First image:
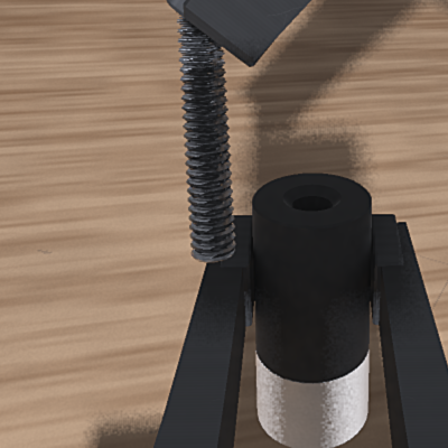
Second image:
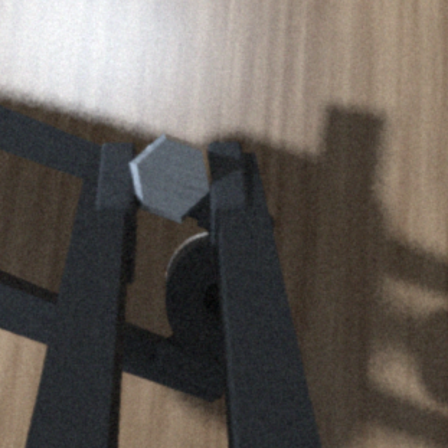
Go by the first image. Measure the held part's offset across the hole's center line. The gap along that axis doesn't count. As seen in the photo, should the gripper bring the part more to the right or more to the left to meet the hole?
It should bring it more to the right.

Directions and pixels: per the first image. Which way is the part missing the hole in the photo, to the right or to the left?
It's missing it to the left.

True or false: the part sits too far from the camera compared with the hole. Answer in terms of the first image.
False

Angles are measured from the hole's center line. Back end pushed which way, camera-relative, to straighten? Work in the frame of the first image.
Toward the camera.

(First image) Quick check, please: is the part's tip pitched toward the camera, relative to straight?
Yes
